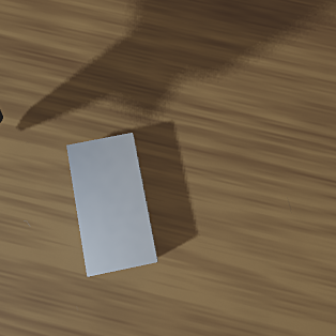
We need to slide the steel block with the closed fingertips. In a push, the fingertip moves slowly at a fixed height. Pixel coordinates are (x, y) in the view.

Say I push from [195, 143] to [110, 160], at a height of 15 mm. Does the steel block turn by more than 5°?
Yes
